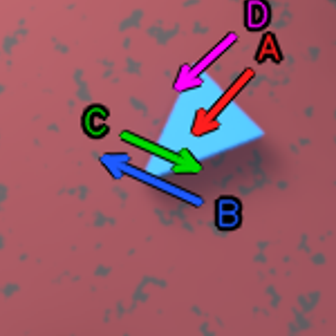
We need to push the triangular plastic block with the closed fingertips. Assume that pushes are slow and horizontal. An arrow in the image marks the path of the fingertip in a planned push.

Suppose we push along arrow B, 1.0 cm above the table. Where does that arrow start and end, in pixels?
From (198, 201) to (105, 159)

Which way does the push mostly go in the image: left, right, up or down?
left

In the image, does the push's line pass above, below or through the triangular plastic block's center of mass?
Below it

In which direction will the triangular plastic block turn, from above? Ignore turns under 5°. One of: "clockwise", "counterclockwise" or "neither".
clockwise
